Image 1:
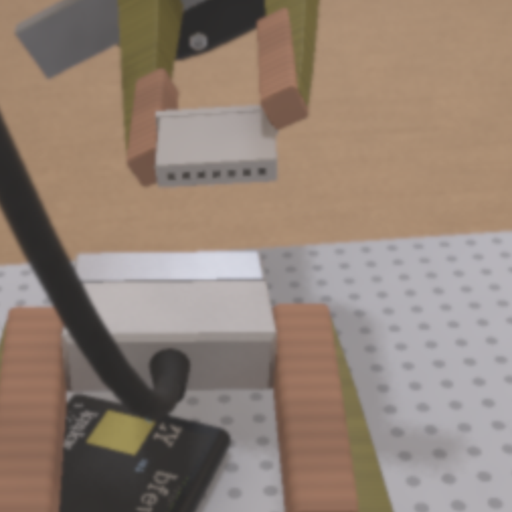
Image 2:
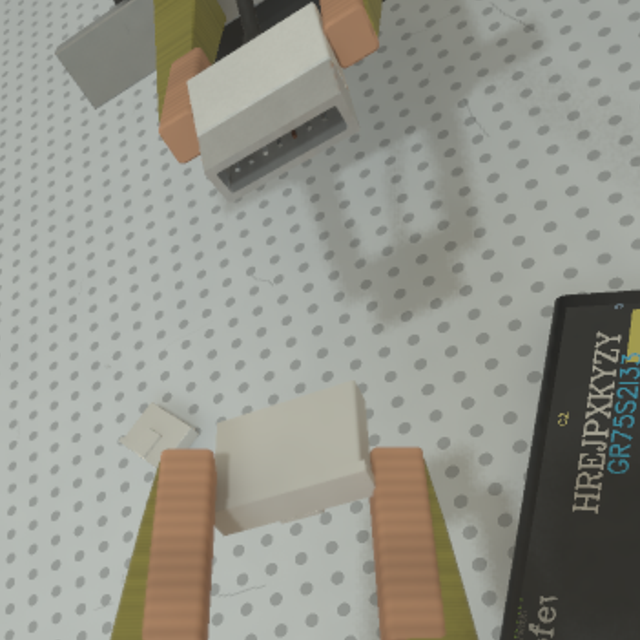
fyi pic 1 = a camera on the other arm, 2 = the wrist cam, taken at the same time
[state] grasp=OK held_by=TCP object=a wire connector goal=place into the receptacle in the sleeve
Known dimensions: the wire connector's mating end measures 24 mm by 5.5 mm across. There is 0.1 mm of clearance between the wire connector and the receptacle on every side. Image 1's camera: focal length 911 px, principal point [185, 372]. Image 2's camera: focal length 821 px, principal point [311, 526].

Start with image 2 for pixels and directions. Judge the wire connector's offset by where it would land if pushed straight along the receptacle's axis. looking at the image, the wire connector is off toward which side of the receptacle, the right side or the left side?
the left side

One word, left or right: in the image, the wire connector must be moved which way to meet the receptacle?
right

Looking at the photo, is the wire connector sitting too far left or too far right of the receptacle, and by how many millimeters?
Too far left, 8.4 mm

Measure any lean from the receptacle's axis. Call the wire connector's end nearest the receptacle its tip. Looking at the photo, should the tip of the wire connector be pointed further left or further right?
It should be pointed further left.

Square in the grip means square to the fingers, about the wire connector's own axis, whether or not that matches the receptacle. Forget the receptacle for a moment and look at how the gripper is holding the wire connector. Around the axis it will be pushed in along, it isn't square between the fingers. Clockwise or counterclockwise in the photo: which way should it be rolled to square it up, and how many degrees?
clockwise, 24 degrees

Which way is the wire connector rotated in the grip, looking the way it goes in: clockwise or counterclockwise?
counterclockwise

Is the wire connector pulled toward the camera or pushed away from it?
pushed

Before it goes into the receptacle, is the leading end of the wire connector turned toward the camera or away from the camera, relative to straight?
away

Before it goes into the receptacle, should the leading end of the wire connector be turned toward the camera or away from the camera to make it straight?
toward

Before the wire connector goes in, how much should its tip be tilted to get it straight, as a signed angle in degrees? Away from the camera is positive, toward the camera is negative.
-14°

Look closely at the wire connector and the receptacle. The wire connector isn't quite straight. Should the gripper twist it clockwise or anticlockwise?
anticlockwise
